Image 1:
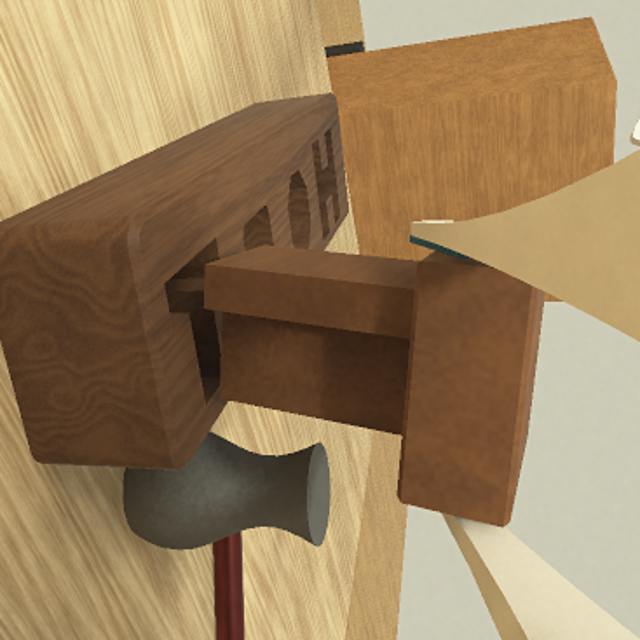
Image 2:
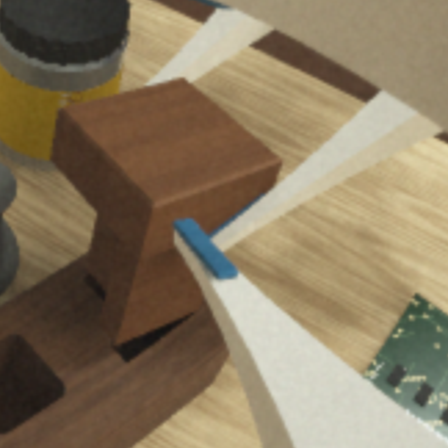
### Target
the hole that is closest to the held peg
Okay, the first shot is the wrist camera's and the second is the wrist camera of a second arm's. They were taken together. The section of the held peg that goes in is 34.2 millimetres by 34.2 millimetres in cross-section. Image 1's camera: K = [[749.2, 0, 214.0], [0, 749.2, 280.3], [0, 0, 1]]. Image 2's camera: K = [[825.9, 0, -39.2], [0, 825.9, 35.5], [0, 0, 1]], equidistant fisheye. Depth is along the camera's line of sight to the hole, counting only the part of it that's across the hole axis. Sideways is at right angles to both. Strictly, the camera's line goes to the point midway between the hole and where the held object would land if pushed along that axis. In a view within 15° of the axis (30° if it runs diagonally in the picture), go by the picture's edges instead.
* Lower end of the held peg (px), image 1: x=234, y=323
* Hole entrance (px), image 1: x=204, y=326
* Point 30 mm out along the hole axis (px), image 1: x=325, y=323
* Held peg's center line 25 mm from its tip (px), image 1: x=333, y=338
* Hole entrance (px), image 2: x=130, y=301
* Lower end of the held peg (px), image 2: x=129, y=293
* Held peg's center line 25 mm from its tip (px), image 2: x=144, y=239
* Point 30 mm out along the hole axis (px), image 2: x=147, y=251
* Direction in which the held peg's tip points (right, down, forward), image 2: [-0.05, 0.87, 0.50]
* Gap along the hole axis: 0.7 cm
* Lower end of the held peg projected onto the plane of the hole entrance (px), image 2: x=125, y=304
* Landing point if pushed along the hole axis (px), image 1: x=207, y=323
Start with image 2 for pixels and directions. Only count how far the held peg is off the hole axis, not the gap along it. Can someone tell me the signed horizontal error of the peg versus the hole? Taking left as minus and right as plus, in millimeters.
-1 mm
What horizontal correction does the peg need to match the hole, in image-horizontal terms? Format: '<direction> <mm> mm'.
right 1 mm
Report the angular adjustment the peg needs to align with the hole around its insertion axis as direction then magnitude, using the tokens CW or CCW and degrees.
CCW 10.0
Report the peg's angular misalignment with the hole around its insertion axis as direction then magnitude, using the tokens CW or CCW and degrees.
CW 10.0
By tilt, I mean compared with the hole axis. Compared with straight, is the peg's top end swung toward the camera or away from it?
The top end is swung away from the camera.
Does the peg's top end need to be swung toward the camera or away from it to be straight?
The top end needs to be swung toward the camera.
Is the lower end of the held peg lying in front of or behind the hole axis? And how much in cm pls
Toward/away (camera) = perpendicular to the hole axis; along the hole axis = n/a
In front, 0.2 cm
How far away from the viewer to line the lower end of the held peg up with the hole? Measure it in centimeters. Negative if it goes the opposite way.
0.2
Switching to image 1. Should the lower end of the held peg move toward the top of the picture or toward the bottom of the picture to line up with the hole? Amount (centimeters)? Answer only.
Down, 0.1 cm
